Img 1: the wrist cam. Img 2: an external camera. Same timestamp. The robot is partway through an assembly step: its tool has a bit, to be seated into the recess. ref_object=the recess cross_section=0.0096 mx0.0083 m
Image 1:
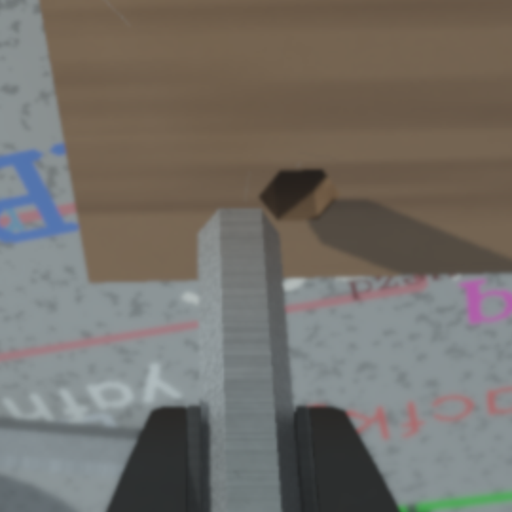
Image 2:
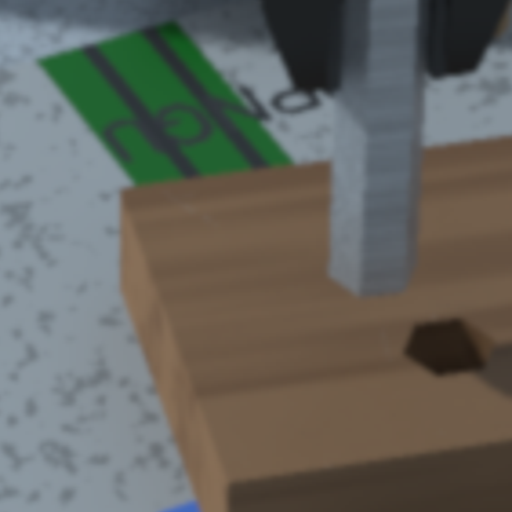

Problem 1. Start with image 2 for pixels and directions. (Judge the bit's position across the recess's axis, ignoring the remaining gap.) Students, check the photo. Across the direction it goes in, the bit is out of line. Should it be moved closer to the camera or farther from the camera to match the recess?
Closer
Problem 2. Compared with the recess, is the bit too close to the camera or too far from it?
Too far
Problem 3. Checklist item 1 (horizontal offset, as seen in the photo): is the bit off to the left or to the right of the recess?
Left
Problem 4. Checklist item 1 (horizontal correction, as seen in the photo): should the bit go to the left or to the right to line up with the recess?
Right
